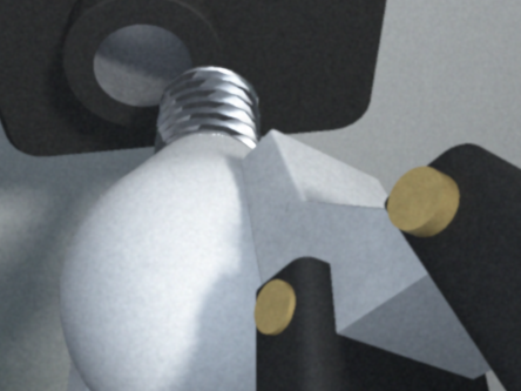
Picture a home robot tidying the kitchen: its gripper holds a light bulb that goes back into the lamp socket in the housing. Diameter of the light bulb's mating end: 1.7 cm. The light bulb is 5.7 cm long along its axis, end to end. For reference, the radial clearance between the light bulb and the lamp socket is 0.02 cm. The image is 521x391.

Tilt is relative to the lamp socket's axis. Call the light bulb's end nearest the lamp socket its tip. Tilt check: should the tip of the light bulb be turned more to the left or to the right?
left

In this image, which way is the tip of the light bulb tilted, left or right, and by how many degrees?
Right, 4 degrees

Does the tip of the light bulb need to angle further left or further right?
Further left

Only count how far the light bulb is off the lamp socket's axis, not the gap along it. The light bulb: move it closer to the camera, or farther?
Closer

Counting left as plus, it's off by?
-11 mm
